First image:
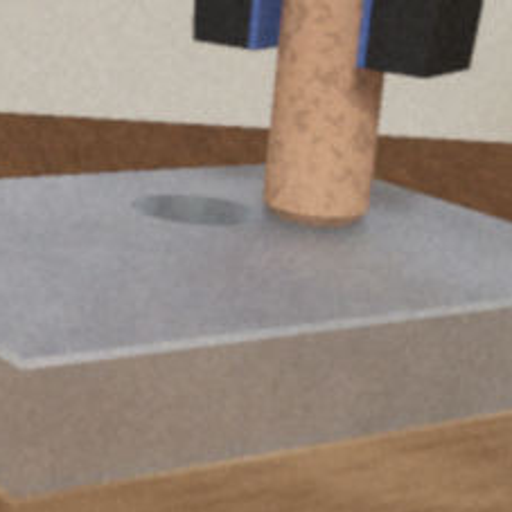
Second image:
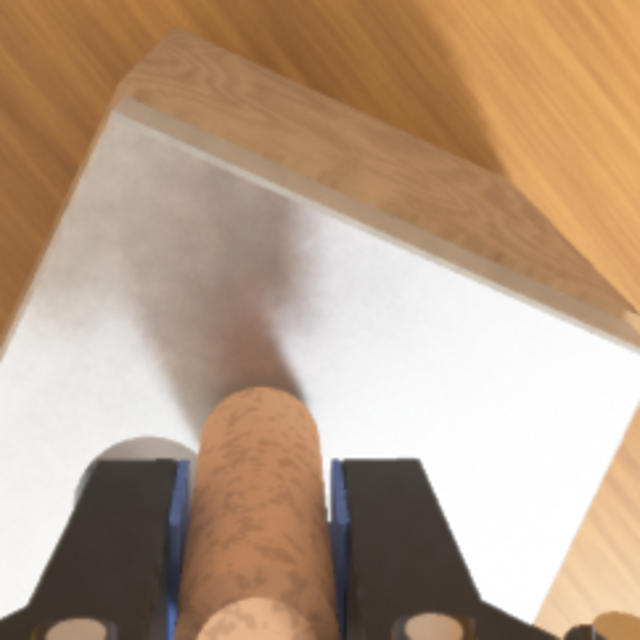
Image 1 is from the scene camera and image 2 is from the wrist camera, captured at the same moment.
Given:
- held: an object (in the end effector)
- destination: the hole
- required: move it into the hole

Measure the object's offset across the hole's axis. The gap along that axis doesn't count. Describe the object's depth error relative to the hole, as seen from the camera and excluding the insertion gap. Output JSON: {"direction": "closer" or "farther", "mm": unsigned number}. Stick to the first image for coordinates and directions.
{"direction": "farther", "mm": 1.7}
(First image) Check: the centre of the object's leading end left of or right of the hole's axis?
right
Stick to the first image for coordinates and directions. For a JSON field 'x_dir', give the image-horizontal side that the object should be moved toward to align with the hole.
left
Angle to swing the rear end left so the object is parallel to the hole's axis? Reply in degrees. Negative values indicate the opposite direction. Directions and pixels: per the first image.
0
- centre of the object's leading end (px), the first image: (313, 217)
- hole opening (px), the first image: (197, 209)
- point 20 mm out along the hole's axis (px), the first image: (209, 70)
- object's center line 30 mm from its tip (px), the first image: (337, 7)
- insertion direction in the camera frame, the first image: [-0.09, 0.92, 0.39]
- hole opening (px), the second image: (147, 508)
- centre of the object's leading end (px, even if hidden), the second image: (260, 439)
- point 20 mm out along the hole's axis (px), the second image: (129, 591)
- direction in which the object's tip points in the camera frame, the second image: [-0.06, -0.05, 1.00]
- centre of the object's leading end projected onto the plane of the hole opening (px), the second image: (260, 439)
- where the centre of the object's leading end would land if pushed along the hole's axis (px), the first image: (313, 218)
